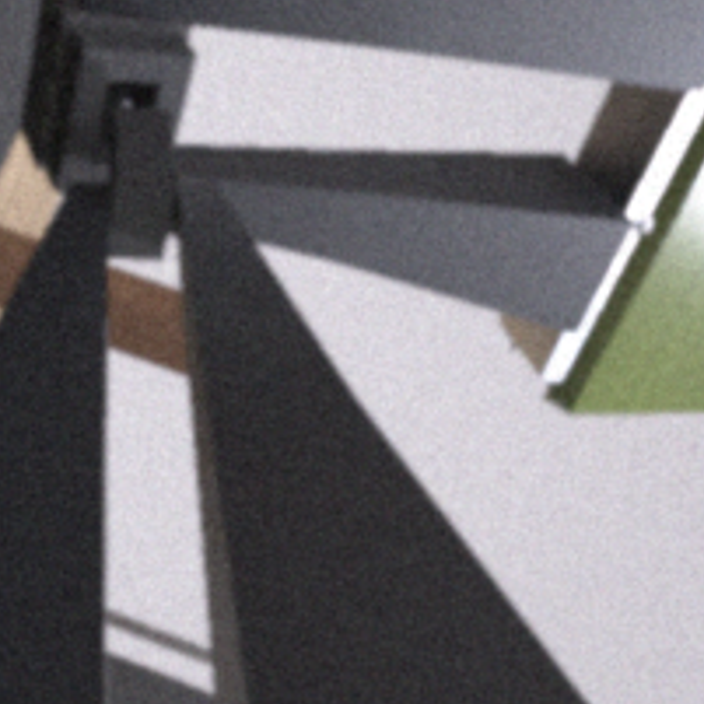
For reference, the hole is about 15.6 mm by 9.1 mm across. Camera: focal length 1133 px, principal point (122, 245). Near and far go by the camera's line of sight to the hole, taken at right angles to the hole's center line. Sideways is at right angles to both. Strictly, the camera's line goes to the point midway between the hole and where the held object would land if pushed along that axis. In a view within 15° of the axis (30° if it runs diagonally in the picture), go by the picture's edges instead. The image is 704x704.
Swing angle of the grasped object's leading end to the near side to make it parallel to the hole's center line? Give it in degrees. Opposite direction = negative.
-8

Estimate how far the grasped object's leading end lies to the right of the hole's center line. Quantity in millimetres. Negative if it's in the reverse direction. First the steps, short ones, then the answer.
Leading end at (138, 140), hole at (125, 124)
Gap along the axis ≈ 4.7 mm
Pushed straight in, it lands at (130, 126)
Its miss has a component of 3.5 px right
Scale that way ≈ 6.11 px/mm
Offset = 3.5 / 6.11 = 0.6 mm
Final answer: 0.6

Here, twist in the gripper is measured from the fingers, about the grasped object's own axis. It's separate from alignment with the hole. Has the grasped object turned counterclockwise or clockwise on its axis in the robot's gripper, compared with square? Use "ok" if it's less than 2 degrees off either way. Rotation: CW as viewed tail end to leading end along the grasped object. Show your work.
Across its leading end, its midline runs from (112, 139) to (164, 142)
Square in the fingers, that would run from (112, 140) to (165, 140)
So it's rolled about 5° clockwise
Final answer: Clockwise

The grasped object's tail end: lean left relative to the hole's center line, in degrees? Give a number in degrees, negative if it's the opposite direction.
19

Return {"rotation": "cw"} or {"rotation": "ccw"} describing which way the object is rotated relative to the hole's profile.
{"rotation": "ccw"}

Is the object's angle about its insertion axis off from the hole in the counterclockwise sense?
Yes.

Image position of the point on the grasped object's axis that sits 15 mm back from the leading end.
(140, 211)

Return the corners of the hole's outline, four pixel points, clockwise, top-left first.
(108, 79), (161, 82), (142, 165), (90, 164)

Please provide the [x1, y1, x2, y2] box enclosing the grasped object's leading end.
[108, 105, 170, 173]

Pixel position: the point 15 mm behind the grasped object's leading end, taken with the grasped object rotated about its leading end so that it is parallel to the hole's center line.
(165, 190)
